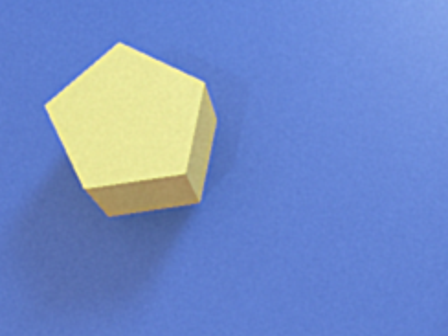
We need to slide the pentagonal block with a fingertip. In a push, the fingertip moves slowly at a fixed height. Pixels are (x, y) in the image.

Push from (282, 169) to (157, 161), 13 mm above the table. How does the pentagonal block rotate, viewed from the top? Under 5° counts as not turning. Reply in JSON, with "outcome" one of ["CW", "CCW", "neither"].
{"outcome": "CW"}
